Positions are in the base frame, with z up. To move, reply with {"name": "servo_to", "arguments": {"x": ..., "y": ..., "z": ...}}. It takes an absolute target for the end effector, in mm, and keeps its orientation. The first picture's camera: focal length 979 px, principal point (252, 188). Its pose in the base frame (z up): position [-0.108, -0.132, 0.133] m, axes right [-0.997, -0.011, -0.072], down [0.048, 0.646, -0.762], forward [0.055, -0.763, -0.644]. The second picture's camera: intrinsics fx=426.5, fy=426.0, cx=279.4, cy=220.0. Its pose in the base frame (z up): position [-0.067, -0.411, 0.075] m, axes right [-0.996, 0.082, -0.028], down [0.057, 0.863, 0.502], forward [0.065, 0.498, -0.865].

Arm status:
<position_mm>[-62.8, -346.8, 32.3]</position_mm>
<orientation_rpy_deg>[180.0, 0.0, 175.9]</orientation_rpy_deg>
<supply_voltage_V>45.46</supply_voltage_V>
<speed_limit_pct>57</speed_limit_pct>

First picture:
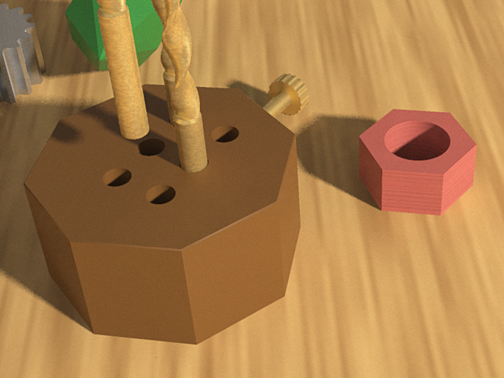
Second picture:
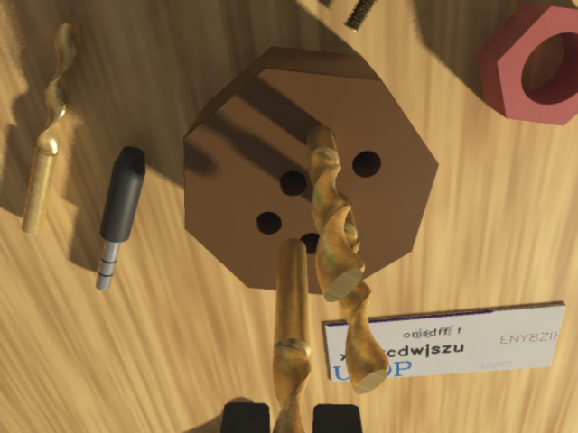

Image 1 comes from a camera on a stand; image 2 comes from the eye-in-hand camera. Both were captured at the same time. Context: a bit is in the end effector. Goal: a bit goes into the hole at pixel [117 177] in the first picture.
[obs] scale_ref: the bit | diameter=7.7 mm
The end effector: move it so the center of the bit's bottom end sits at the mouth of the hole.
{"name": "servo_to", "arguments": {"x": -55.3, "y": -346.6, "z": 17.2}}
